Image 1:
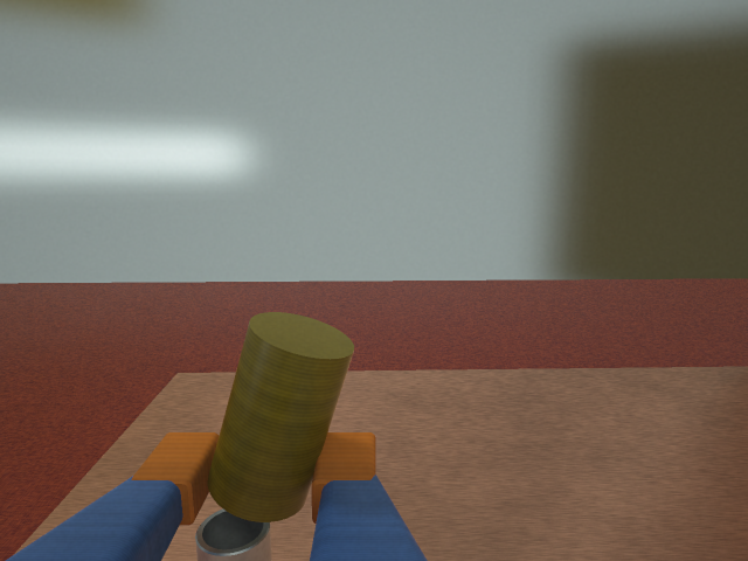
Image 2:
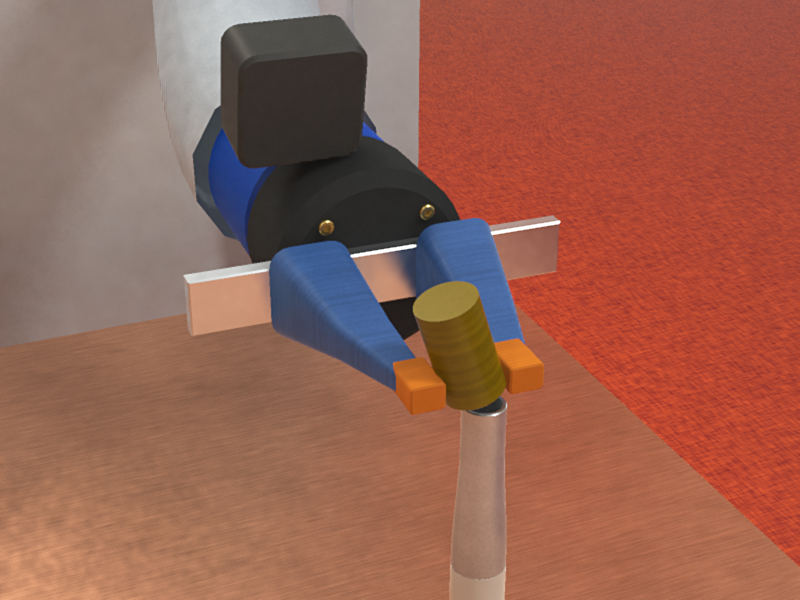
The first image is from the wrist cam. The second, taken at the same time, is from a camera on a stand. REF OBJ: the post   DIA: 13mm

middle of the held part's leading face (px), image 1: (258, 486)
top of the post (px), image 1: (233, 527)
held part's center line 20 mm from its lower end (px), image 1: (286, 390)
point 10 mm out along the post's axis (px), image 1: (230, 478)
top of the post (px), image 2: (484, 403)
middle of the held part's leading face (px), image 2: (474, 390)
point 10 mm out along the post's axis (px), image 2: (485, 373)
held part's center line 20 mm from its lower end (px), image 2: (456, 333)
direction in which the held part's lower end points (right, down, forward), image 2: [0.28, 0.81, 0.52]
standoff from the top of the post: 6.7 mm
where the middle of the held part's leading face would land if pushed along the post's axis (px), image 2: (473, 410)
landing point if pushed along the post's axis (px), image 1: (260, 519)

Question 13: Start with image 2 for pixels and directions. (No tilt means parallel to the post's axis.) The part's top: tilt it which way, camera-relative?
Away from the camera.

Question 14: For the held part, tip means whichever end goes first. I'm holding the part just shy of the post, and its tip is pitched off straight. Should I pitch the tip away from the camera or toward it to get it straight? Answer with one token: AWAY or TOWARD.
TOWARD

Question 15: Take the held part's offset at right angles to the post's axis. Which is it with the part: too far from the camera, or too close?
Too close to the camera, 4.0 mm.

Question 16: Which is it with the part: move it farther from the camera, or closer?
Move it farther from the camera, 4.0 mm.

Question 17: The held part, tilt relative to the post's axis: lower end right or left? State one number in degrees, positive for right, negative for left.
16

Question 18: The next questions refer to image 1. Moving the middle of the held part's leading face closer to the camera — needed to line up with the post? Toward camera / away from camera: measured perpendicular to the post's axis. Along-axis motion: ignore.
yes

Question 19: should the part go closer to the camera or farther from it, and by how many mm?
closer to the camera, 1.1 mm
